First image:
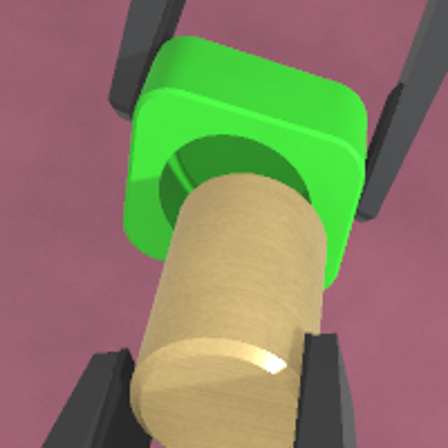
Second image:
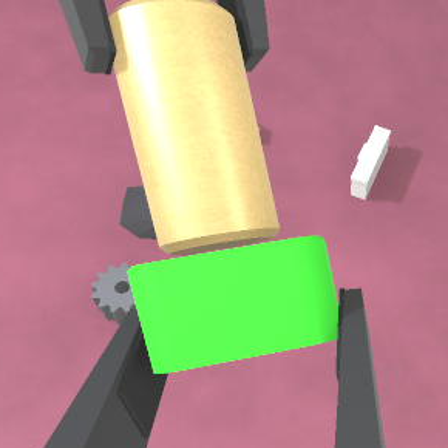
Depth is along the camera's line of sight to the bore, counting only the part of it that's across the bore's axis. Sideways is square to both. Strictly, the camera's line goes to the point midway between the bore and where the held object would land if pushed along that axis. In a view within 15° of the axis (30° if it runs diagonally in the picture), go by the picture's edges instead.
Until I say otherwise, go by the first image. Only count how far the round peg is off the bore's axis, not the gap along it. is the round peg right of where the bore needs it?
yes

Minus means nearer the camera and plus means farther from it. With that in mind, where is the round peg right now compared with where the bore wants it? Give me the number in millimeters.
+4.6 mm

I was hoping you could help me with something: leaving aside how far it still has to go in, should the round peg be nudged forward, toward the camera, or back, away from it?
forward
